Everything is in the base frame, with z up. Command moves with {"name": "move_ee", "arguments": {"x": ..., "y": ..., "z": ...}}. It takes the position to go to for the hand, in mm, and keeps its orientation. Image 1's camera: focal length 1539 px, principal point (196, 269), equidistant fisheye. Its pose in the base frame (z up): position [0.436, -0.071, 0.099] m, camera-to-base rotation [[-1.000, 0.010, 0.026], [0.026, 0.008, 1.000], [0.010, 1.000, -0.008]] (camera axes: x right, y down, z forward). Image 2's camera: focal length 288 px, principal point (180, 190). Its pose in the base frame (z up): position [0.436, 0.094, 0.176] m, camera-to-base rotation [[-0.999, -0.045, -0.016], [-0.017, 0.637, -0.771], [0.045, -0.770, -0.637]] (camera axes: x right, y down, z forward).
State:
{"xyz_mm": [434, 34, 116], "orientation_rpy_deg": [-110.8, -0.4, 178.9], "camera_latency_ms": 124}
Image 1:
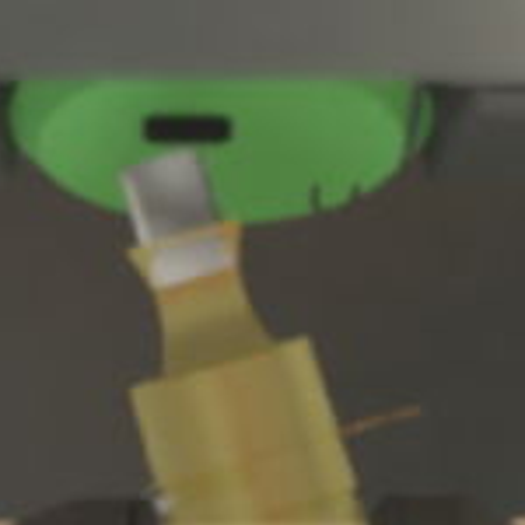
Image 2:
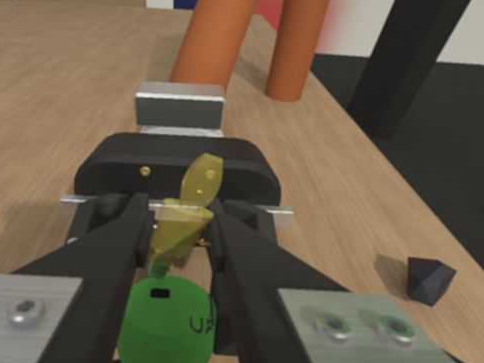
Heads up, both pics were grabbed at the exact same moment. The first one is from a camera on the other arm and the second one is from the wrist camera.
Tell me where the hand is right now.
[434, 34, 116]
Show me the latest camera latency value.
124 ms
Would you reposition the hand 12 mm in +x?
{"name": "move_ee", "arguments": {"x": 446, "y": 34, "z": 116}}
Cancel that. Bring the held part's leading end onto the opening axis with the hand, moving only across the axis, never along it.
{"name": "move_ee", "arguments": {"x": 432, "y": 38, "z": 118}}
